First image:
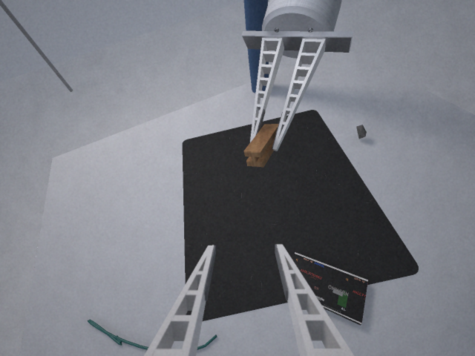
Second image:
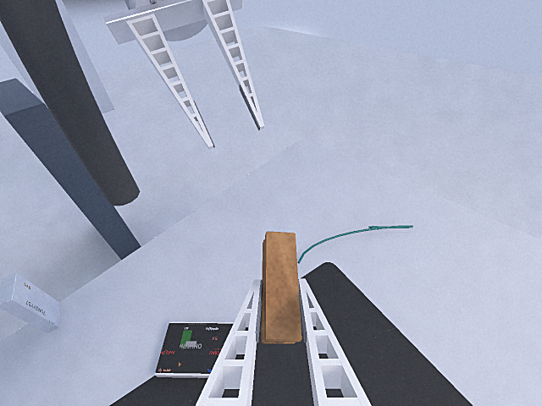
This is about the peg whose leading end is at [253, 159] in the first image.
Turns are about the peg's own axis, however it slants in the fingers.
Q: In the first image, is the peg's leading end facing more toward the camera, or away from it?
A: Toward
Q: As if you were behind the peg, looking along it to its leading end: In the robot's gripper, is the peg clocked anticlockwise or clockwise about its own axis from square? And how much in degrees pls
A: Clockwise, 10.8°
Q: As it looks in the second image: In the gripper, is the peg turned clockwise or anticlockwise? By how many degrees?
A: Clockwise, 10.8°
